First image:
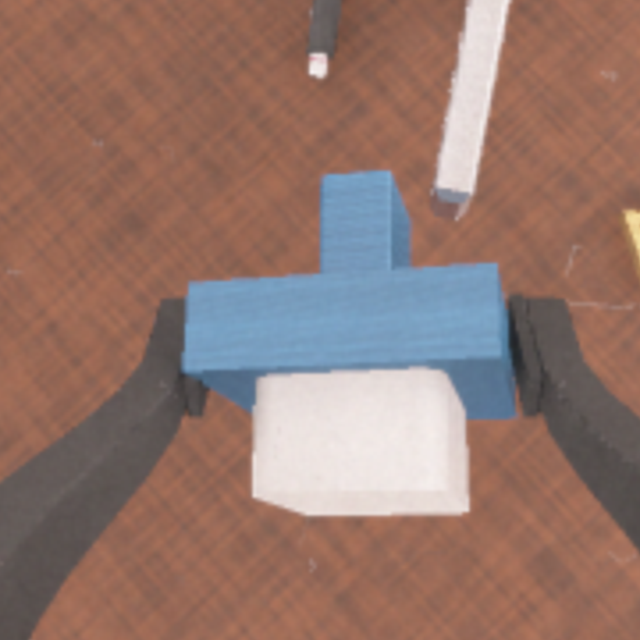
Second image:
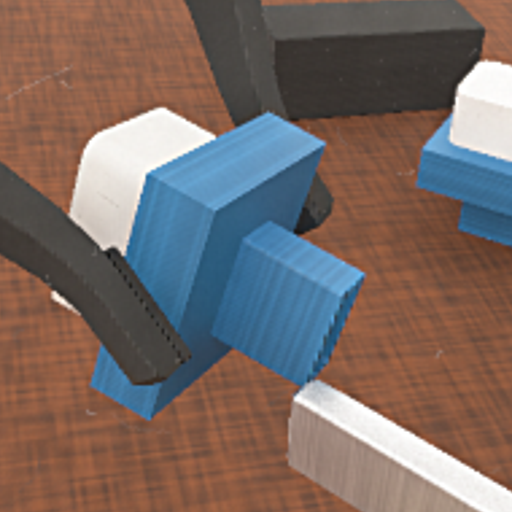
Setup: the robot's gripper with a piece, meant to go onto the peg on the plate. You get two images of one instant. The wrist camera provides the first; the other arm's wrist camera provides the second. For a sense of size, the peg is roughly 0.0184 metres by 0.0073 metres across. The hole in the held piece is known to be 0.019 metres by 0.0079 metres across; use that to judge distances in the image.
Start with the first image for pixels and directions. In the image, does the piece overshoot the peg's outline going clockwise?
No.
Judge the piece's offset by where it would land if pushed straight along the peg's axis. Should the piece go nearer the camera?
No
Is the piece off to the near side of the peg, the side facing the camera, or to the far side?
near
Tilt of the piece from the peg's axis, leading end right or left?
left
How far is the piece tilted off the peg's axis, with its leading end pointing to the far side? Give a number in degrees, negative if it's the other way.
12
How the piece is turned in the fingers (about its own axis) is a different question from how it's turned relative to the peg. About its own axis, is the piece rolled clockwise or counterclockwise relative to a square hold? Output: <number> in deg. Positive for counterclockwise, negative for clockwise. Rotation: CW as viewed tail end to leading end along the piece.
11
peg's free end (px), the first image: (447, 210)
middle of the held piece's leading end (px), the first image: (368, 199)
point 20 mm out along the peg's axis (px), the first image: (427, 316)
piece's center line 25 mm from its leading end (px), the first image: (368, 339)
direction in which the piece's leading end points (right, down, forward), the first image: [0.00, -0.95, 0.33]
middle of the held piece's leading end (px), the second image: (335, 332)
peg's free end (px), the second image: (296, 418)
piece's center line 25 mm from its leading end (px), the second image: (224, 269)
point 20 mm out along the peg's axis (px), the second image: (217, 370)
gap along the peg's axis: 3 mm
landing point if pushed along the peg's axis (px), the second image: (347, 339)
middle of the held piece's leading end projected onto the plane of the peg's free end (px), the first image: (371, 182)
